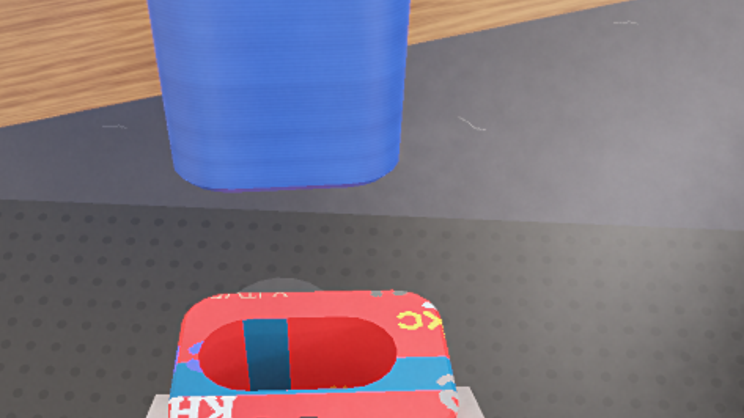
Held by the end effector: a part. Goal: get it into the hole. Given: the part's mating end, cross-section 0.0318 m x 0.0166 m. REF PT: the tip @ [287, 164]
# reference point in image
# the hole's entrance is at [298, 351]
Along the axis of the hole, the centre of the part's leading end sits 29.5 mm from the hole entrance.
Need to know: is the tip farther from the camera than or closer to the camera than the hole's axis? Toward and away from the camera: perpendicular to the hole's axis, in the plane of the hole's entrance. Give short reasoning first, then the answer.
Tip at [287, 164], hole at [298, 351]
Gap along the axis ≈ 29.5 mm
Pushed straight in, it lands at [295, 321]
Its miss has a component of 30.2 px farther from the camera
Scale that way ≈ 3.97 px/mm
Offset = 30.2 / 3.97 = 7.6 mm
Answer: farther

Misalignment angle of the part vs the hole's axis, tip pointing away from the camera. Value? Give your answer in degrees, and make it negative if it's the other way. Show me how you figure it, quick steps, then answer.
Tip at [287, 164]
10 mm back along its center line: [284, 95]
If it were straight, that would be at [284, 95]
The difference has a component of 0.4 px farther from the camera
At about 3.25 px/mm, that's 0.4 / 3.25 = 0.1 mm
Its tail end leans asin(0.1 / 10) = 1° that way, so its tip points closer to the camera
Answer: -1

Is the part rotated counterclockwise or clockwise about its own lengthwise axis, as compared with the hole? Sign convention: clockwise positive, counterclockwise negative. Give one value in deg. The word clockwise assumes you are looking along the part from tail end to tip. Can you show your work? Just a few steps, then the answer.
Across its tip, its midline runs from [184, 168] to [388, 160]
Matched to the hole, that would run from [185, 165] to [388, 163]
So it's rolled about 4° counterclockwise
Answer: -4

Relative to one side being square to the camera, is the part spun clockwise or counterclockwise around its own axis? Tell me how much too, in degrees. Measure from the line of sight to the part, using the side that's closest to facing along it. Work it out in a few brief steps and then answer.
Across its tip, its midline runs from [184, 168] to [388, 160]
Square to the camera, that would run from [184, 167] to [388, 162]
So it's rolled about 2° counterclockwise
Answer: 2° counterclockwise
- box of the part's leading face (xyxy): [184, 139, 389, 192]
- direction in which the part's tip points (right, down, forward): [-0.02, 0.71, 0.70]
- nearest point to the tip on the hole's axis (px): [290, 192]
